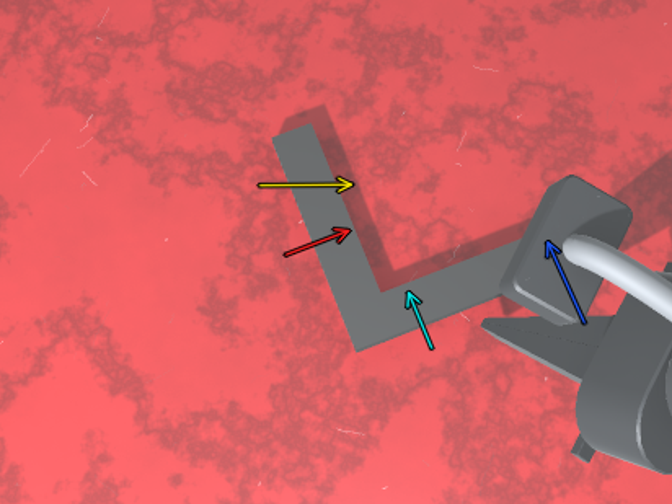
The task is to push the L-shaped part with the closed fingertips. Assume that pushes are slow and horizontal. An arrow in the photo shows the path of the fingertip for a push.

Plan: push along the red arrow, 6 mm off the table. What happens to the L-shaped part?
It slides, and turns clockwise by about 10° (seen from above).

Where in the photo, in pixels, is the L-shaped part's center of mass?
[392, 256]

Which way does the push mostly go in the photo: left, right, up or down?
right
